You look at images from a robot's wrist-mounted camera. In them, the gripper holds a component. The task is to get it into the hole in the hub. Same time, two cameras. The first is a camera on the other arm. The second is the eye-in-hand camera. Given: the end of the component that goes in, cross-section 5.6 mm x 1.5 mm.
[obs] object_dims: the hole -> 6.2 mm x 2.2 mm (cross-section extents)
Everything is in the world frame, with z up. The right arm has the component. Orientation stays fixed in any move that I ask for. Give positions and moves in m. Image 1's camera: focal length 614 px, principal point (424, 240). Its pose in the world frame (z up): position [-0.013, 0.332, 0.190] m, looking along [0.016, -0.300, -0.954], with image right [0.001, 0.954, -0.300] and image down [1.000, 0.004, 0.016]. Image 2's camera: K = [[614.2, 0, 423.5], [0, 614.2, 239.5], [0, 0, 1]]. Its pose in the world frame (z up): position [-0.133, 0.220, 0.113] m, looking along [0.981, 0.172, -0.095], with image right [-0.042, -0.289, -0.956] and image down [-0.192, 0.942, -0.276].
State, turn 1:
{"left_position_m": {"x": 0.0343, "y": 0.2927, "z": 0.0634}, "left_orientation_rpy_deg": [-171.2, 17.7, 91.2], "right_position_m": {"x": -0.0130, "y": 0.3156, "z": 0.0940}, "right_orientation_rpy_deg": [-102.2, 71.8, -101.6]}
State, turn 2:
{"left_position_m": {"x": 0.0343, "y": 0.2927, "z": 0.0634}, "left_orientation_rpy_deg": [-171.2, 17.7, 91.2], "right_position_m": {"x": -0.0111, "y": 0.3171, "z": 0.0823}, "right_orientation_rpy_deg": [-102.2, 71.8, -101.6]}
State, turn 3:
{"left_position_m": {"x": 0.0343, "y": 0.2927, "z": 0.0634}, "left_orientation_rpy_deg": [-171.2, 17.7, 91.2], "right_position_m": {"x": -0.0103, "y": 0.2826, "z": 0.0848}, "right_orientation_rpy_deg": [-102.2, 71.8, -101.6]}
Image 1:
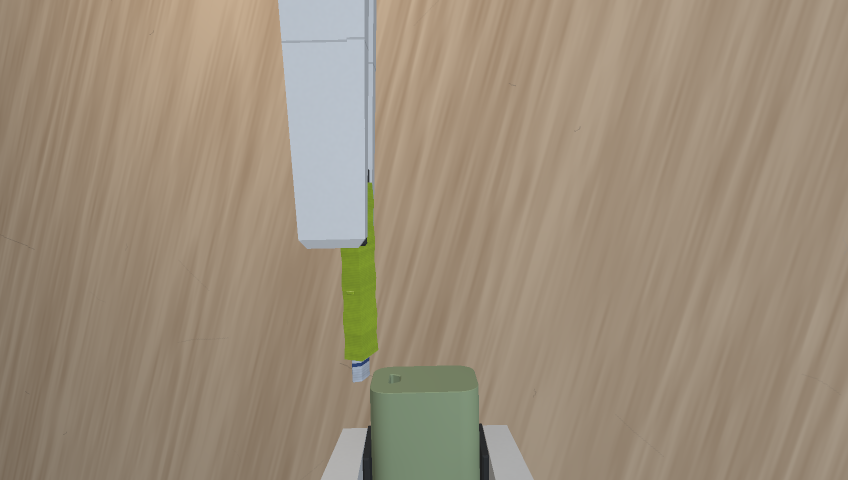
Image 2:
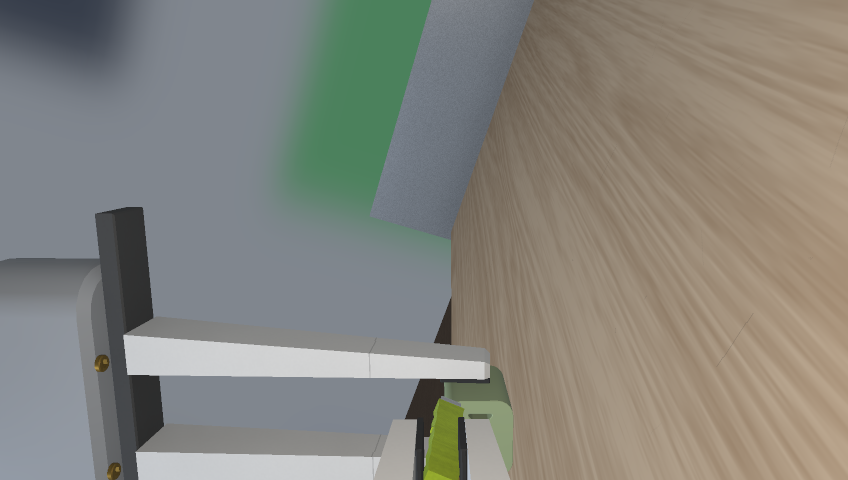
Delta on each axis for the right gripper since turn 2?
{"x": 0.0008, "y": -0.0345, "z": 0.0025}
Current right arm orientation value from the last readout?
[-102.2, 71.8, -101.6]
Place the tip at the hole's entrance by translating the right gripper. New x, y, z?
{"x": -0.0082, "y": 0.2858, "z": 0.0752}
